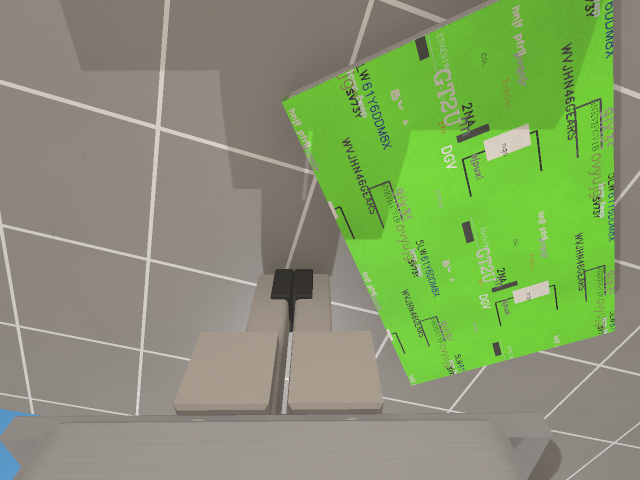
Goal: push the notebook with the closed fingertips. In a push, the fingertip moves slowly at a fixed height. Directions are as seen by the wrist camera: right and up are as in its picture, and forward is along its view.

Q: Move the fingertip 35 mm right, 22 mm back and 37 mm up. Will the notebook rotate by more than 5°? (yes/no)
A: yes

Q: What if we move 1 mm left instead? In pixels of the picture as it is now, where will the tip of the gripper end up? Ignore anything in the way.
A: (291, 286)

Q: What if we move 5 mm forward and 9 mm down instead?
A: (294, 305)
